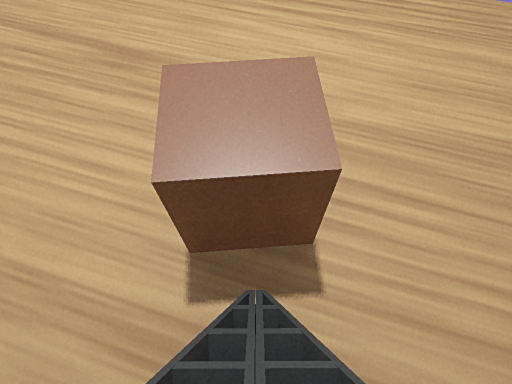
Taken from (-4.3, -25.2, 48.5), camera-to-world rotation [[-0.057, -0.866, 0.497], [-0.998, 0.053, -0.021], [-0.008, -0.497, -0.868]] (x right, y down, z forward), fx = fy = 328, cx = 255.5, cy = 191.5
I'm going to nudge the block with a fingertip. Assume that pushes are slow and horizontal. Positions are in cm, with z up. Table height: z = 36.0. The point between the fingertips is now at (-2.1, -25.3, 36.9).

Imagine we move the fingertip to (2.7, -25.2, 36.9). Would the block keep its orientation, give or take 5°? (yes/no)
yes
